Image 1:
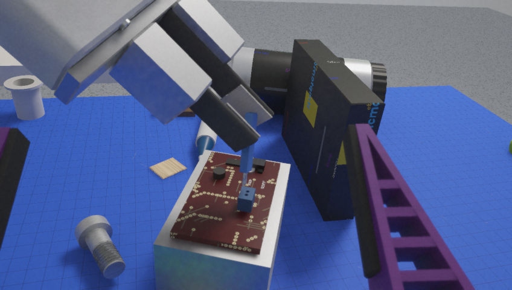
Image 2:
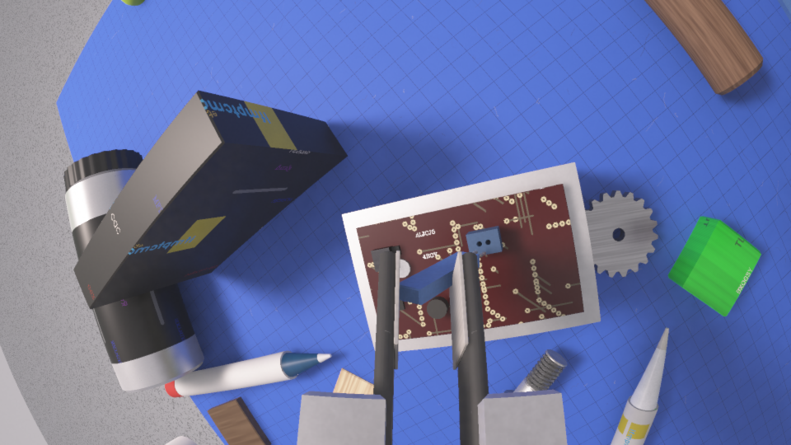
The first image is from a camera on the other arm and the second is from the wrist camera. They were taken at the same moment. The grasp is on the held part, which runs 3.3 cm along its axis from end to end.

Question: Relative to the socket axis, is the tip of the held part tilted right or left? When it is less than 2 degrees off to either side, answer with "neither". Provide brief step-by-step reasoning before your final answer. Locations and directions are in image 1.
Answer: Tip at [244, 184]
30 mm back along its center line: [251, 120]
If it were straight, that would be at [248, 128]
The difference has a component of 1.3 px right
At about 2.31 px/mm, that's 1.3 / 2.31 = 0.6 mm
Its back end leans asin(0.6 / 30) = 1° that way, so its tip points left
Answer: neither
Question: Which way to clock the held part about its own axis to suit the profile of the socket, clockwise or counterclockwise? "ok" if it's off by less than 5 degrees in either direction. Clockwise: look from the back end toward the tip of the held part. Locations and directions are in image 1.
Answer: Counterclockwise
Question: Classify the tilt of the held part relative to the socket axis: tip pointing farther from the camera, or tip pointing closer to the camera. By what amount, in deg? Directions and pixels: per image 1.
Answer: 22 degrees closer
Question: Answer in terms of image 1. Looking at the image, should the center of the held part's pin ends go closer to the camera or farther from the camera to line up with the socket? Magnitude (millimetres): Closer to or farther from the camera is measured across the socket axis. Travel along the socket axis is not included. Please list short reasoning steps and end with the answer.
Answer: Tip at [244, 184], socket at [247, 193]
Gap along the axis ≈ 3.6 mm
Pushed straight in, it lands at [243, 191]
Its miss has a component of 1.8 px farther from the camera
Scale that way ≈ 1.35 px/mm
Offset = 1.8 / 1.35 = 1.3 mm
Answer: 1.3 mm closer
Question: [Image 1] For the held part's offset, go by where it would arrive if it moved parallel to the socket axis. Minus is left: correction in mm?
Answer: 1.6 mm
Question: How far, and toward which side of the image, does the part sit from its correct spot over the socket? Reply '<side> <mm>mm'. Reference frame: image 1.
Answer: left 1.6mm
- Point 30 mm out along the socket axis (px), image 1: [252, 137]
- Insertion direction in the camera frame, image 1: [-0.08, 0.85, 0.53]
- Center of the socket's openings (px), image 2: [483, 243]
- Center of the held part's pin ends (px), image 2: [480, 252]
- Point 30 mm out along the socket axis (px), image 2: [470, 265]
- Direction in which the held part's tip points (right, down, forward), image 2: [0.61, -0.20, 0.76]
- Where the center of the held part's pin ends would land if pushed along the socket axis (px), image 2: [481, 250]
